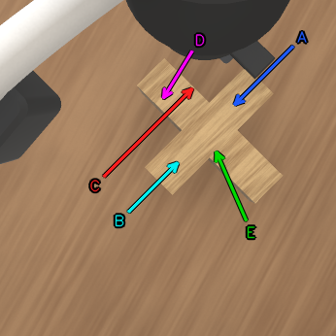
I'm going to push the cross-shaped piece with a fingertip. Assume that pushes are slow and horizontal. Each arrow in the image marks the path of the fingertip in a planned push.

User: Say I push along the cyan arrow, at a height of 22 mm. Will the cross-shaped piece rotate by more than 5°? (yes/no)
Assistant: no
